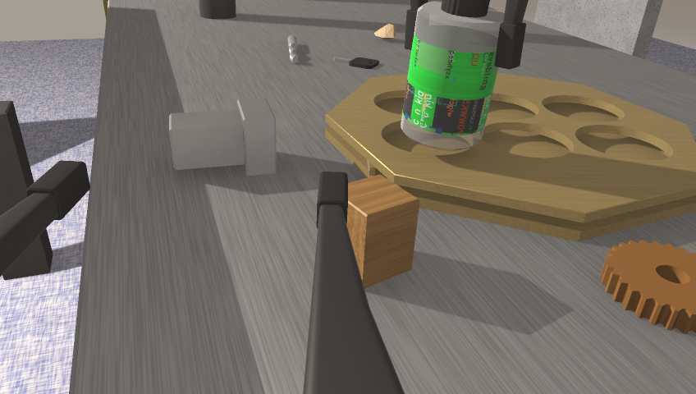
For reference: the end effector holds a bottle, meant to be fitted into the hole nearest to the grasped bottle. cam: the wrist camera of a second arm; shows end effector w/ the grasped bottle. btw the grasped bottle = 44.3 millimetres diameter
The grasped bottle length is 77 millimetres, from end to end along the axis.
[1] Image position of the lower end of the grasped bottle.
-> (440, 133)
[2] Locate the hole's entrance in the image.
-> (427, 136)
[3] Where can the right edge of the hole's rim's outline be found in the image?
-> (473, 141)
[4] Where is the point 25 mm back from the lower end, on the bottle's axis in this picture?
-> (448, 89)
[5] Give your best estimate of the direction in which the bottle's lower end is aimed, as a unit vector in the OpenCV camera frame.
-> [-0.08, 0.84, 0.54]
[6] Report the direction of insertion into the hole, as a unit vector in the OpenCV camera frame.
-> [-0.04, 0.88, 0.48]
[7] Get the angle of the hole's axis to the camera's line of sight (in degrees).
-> 68
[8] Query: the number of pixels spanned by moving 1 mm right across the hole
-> 1.7
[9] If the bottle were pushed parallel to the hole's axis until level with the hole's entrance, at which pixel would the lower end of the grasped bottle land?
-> (438, 147)
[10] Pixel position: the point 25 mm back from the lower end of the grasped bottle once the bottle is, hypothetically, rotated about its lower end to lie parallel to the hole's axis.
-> (446, 88)
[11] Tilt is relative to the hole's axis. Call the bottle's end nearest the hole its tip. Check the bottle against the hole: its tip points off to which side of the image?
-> Left
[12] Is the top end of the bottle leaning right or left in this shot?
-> Right.
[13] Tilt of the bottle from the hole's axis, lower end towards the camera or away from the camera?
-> away
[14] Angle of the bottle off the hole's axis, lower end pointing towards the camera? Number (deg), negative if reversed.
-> -4
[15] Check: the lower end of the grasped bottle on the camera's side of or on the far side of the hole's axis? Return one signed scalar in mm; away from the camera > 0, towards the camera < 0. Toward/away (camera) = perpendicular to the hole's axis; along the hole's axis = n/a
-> -15
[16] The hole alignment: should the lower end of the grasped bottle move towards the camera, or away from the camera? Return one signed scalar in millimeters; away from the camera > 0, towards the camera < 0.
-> +15
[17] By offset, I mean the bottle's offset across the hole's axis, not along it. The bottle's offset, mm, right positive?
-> 7 mm
